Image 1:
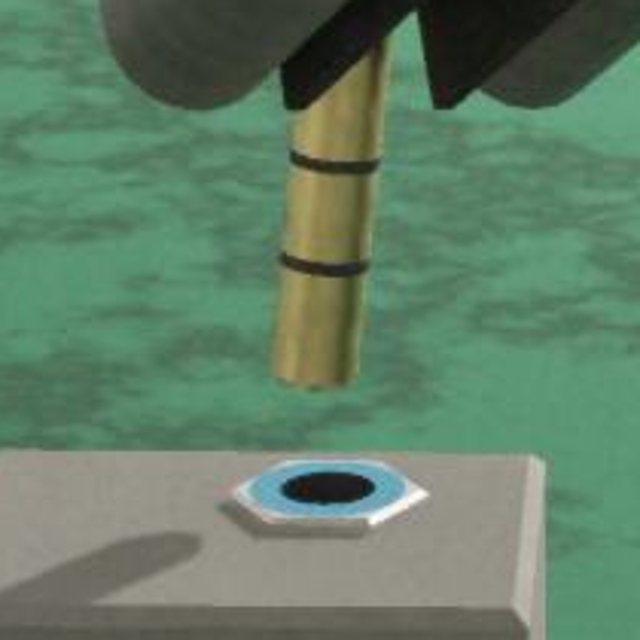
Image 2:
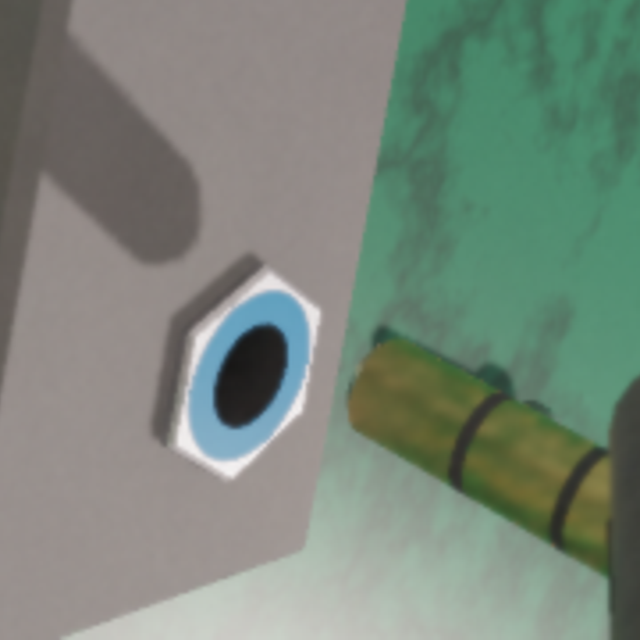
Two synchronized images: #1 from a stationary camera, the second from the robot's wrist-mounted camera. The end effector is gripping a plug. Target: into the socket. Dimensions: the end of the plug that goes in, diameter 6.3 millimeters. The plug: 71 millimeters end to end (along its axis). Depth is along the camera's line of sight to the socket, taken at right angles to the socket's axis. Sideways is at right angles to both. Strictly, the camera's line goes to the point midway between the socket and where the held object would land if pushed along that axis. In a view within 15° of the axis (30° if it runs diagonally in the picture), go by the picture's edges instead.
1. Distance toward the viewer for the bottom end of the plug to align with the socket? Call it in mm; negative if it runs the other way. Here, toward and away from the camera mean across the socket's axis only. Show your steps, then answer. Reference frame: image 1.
Image 1: tip at (311, 384), socket at (327, 488)
Image 2: tip at (369, 378), socket at (251, 375)
Let g be the gap along the axis, d the offset away from image 1's camera, and s the offset to the right in image 1
s ≈ -1.1 mm
In image 1 it looks 7.6 mm out along the axis: 0.94 g + 0.35 d = 7.6
In image 2 it looks -2.8 mm across the axis (down is positive): -0.49 d + 0.87 s = -2.8
Solving: g = 6.7 mm, d = 3.8 mm
Final answer: 3.8

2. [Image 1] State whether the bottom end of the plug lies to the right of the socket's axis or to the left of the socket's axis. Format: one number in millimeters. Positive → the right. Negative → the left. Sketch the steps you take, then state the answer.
Tip at (311, 384), socket at (327, 488)
Gap along the axis ≈ 6.6 mm
Pushed straight in, it lands at (312, 470)
Its miss has a component of 15.2 px to the left
Scale that way ≈ 13.96 px/mm
Offset = 15.2 / 13.96 = 1.1 mm
Final answer: -1.1

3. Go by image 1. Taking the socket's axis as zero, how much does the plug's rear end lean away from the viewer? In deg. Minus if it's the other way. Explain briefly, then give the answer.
If it were straight, the plug would be seen about 71° from end-on
It's seen about 73° from end-on
Its rear end leans 73 - 71 = 2° away from the viewer, so its tip points toward the viewer
Final answer: 2

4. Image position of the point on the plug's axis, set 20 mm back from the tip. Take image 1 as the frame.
(339, 116)

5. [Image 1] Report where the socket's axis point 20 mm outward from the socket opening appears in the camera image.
(324, 223)

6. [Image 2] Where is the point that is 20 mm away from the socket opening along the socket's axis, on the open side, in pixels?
(496, 489)

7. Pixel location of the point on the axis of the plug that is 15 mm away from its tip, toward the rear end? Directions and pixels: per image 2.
(559, 486)

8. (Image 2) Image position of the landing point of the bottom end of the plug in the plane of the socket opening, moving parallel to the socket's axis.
(293, 345)

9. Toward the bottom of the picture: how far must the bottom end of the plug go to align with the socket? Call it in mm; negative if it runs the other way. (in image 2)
2.8

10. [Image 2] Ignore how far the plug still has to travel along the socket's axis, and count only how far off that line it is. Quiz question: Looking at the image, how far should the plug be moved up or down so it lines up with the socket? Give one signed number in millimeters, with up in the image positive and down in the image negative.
-2.8 mm
